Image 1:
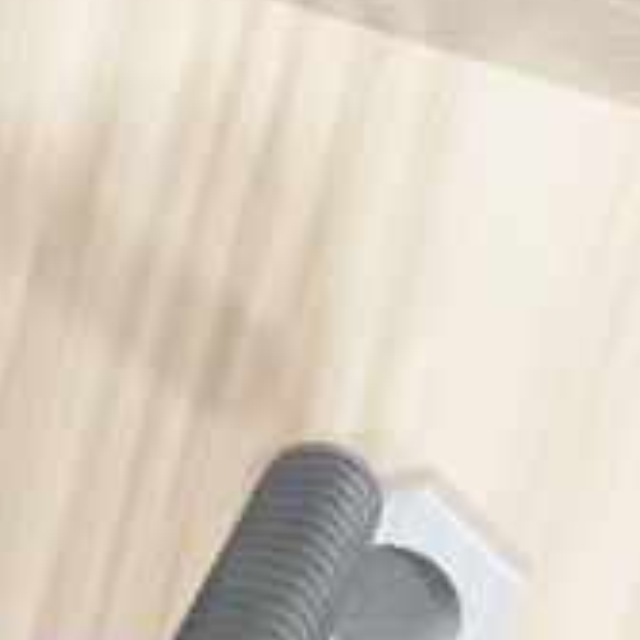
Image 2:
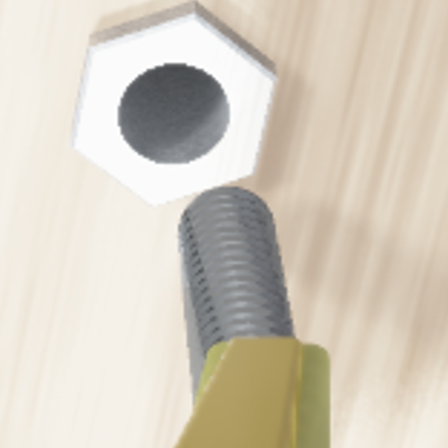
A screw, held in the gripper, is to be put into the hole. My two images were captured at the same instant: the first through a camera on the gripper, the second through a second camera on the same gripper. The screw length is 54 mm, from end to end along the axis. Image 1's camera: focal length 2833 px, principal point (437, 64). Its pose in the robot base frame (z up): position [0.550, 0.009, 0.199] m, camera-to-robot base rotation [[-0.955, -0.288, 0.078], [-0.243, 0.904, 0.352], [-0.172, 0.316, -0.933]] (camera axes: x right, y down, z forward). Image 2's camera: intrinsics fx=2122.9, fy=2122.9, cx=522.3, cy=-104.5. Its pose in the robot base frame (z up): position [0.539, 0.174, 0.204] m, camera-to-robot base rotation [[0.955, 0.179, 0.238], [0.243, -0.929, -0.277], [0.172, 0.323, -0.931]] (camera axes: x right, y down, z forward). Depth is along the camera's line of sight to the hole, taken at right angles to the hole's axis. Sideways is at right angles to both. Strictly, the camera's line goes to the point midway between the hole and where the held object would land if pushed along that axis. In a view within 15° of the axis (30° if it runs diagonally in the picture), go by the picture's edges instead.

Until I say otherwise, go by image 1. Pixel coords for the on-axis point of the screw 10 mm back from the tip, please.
(282, 577)

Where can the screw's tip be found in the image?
(323, 496)

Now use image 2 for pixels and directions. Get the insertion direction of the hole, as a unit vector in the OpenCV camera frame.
[-0.17, -0.32, 0.93]

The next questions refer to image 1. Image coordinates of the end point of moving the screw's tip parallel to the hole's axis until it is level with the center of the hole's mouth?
(332, 474)

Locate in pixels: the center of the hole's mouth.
(390, 609)

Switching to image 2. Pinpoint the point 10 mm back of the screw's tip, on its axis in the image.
(233, 286)

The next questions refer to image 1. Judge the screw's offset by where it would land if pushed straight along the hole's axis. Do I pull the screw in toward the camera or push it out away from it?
Push it out away from the camera, 7 mm.

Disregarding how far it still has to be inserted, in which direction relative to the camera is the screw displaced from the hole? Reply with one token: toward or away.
toward

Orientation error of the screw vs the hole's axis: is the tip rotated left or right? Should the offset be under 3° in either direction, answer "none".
none

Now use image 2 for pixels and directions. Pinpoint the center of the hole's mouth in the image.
(174, 114)

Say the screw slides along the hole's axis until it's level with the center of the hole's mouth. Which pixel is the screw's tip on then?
(224, 211)

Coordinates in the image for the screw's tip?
(225, 227)

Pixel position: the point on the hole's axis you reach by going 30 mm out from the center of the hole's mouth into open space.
(182, 299)

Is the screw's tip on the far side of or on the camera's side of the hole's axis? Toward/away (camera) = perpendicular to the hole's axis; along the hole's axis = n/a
Far side

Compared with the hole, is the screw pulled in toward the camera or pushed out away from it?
Pushed out
